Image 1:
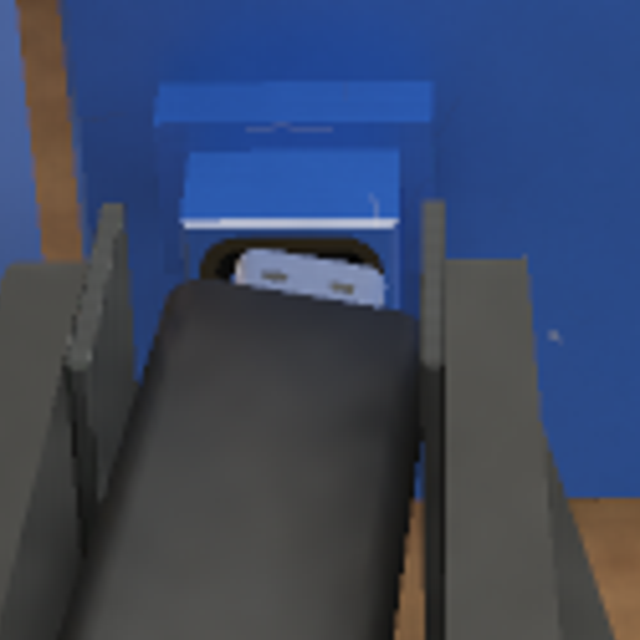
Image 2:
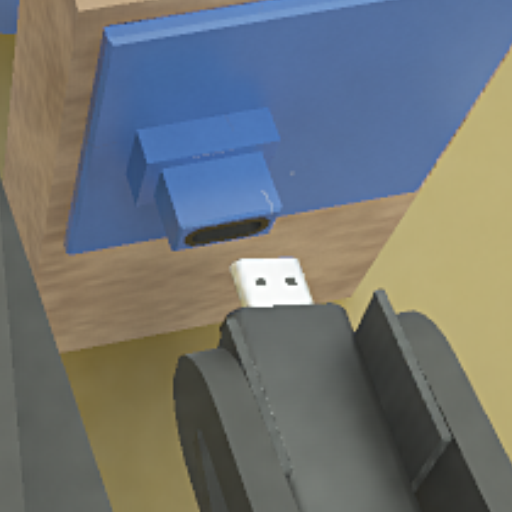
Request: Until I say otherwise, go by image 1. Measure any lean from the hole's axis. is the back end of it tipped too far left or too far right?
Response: left
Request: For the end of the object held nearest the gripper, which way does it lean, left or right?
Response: left
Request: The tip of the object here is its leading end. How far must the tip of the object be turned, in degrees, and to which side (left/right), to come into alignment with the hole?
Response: 4 degrees, left
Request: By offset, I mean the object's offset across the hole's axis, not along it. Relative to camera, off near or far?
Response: Near
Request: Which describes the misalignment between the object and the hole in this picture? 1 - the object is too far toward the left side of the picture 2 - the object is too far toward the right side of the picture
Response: 2
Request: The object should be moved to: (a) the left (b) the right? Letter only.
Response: a
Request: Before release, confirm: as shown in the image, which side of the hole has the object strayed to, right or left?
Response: Right
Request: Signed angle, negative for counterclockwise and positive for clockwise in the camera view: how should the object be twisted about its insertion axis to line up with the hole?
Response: -9°
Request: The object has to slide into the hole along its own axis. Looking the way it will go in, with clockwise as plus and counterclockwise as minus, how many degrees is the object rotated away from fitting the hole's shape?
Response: +9°
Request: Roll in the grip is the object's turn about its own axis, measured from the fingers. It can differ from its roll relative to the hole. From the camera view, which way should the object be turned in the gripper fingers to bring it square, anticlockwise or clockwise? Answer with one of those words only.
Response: anticlockwise
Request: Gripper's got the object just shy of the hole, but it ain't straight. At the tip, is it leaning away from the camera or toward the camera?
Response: Away
